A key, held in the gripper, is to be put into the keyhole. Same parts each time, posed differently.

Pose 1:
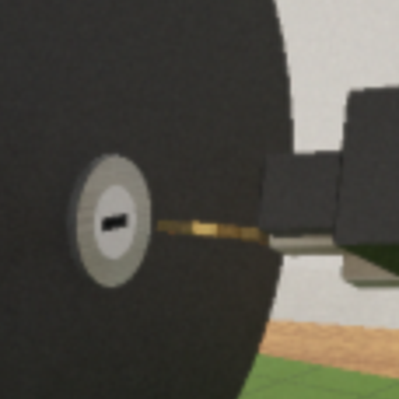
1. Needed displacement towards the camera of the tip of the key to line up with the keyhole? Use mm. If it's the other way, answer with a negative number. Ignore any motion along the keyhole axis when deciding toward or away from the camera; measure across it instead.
2

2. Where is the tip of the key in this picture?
(160, 225)

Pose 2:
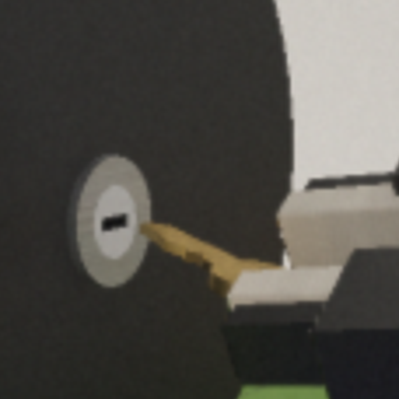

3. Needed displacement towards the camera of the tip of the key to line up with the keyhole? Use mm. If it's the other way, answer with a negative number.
-3

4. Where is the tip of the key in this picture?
(144, 227)

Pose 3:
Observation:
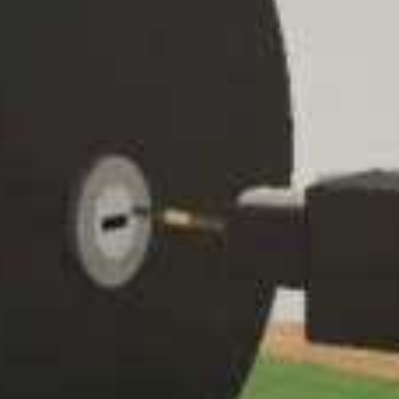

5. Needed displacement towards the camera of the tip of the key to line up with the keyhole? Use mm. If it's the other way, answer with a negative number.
-4

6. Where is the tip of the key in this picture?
(134, 210)
